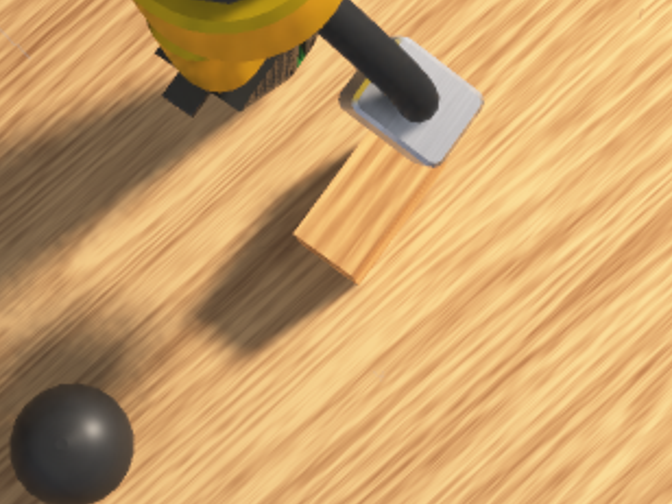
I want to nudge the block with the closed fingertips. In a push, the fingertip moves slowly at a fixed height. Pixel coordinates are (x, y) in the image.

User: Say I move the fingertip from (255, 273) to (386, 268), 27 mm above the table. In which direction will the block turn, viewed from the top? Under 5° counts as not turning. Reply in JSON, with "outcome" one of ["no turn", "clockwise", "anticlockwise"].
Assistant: {"outcome": "anticlockwise"}
